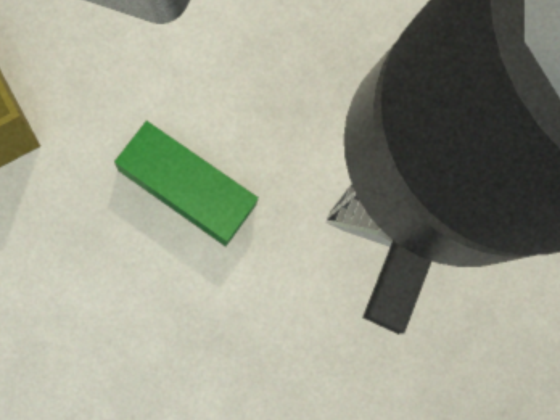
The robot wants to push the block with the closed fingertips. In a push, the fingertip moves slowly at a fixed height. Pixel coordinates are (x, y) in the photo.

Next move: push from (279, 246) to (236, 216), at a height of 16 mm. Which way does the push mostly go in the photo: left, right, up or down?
left

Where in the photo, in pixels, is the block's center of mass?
(186, 183)

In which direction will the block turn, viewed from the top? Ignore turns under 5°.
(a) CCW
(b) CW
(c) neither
c
